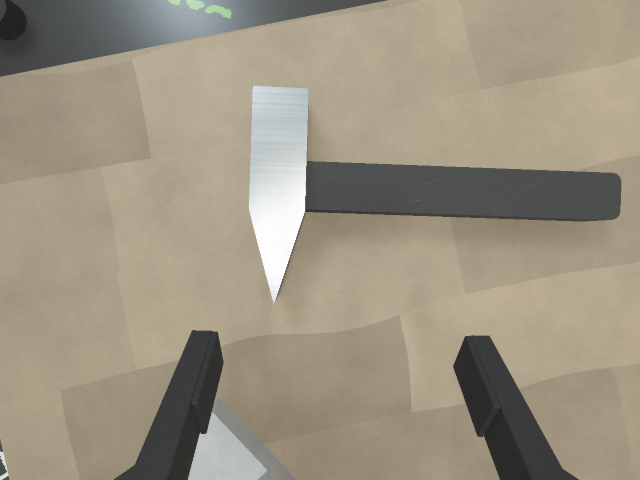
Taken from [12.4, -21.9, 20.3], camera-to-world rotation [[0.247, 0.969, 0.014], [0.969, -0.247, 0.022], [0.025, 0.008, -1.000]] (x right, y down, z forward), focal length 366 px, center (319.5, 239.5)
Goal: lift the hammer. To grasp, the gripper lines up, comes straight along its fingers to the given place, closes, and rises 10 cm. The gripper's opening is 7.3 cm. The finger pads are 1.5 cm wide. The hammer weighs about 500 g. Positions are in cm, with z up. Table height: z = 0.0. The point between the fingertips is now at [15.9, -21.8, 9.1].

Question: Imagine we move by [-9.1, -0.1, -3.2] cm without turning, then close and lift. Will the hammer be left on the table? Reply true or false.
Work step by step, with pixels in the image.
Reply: Open fingertips: [179, 98] and [366, 104]
Their height above the table: 5.9 cm
Way in: clear.
Between the pads: nothing. They close 3.4 cm short of it.
Answer: true

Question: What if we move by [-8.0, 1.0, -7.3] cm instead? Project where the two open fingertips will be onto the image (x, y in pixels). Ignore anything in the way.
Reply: [236, 144] and [380, 149]

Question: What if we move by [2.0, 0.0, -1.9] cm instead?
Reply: [248, 385] and [450, 388]

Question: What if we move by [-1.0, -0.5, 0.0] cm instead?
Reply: [195, 319] and [433, 323]

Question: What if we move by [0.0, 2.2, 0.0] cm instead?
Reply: [290, 329] and [525, 333]

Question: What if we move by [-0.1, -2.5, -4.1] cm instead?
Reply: [187, 330] and [361, 334]

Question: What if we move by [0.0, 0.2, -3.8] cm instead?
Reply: [249, 317] and [426, 320]
